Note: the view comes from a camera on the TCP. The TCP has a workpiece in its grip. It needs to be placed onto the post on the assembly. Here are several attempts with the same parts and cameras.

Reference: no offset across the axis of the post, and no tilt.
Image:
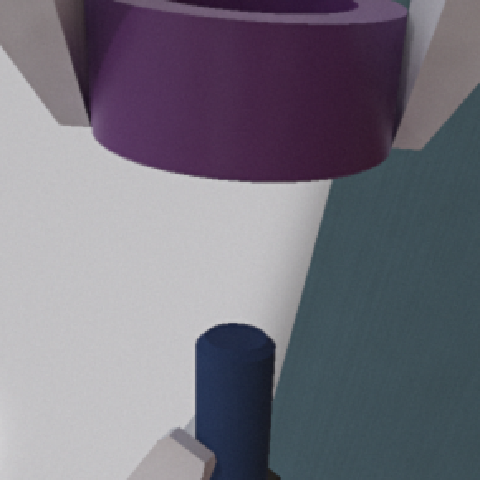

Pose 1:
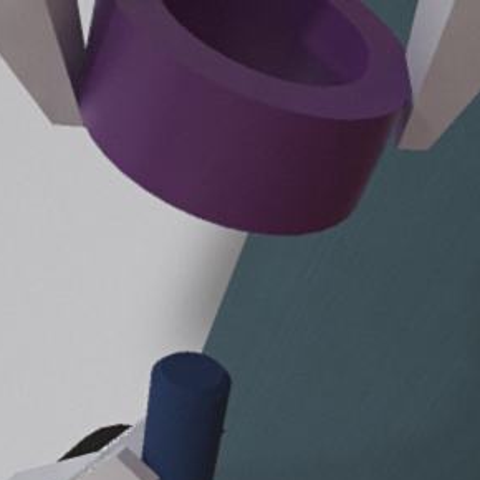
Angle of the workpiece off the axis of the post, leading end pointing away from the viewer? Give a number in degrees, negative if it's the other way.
+8
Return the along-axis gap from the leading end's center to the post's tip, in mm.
24.7

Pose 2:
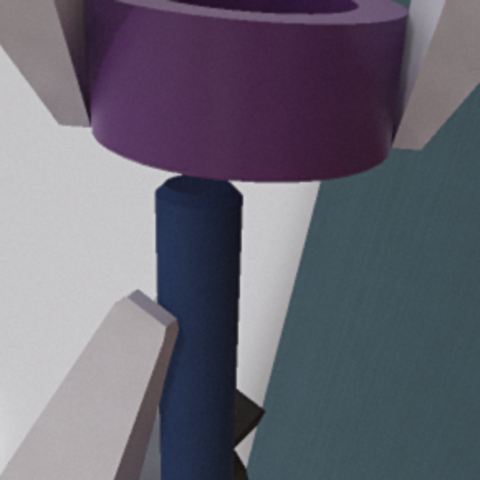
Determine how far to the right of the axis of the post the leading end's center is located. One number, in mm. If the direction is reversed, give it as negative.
+4.4
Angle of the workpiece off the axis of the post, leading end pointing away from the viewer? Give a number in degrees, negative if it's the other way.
0
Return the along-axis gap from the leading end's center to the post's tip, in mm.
5.3

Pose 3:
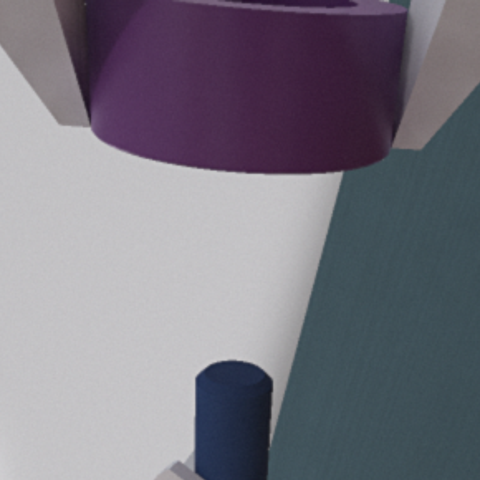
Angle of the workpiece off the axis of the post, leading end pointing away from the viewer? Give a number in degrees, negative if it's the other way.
0
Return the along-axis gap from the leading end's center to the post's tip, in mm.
27.2

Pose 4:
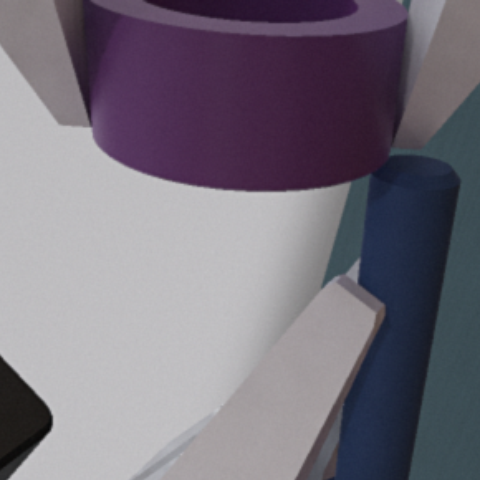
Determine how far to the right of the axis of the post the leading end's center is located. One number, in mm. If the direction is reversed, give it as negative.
-18.0
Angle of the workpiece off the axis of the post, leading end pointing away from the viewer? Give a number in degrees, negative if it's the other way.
+3
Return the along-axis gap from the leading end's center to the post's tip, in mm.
0.8

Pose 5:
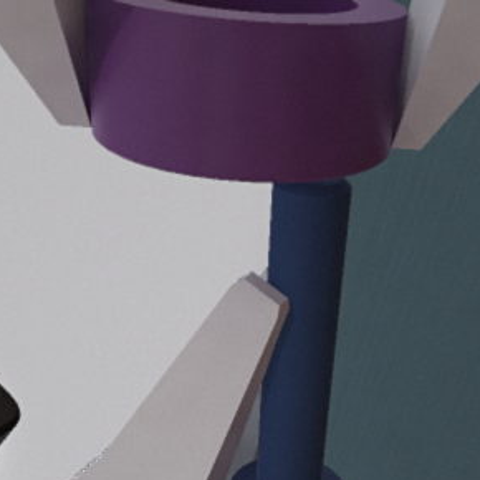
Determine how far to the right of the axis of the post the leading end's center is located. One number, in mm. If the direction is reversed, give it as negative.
-7.8
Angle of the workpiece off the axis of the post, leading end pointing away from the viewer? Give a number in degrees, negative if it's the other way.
0
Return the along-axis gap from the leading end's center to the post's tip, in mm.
6.2

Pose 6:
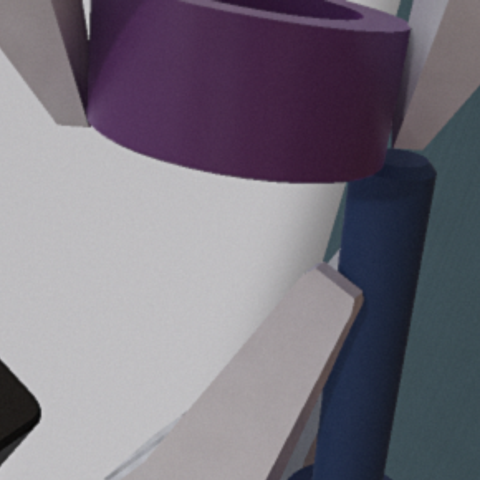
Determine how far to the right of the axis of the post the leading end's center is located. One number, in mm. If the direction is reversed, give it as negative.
-16.5
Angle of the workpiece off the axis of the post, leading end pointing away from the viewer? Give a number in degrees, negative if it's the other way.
-1
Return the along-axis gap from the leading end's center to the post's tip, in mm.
1.2

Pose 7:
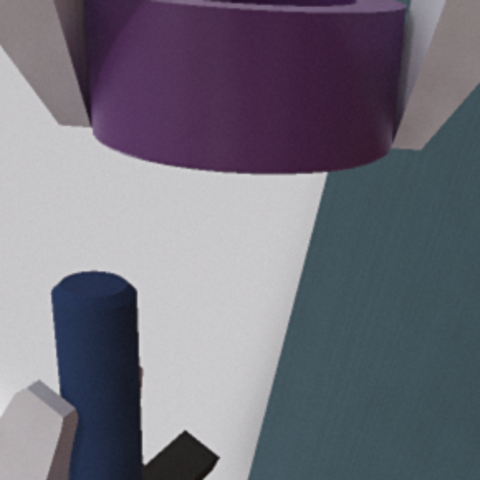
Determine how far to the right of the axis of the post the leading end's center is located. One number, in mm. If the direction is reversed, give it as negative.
+16.0
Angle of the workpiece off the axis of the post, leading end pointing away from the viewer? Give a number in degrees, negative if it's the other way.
-3
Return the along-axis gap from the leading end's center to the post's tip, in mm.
16.4
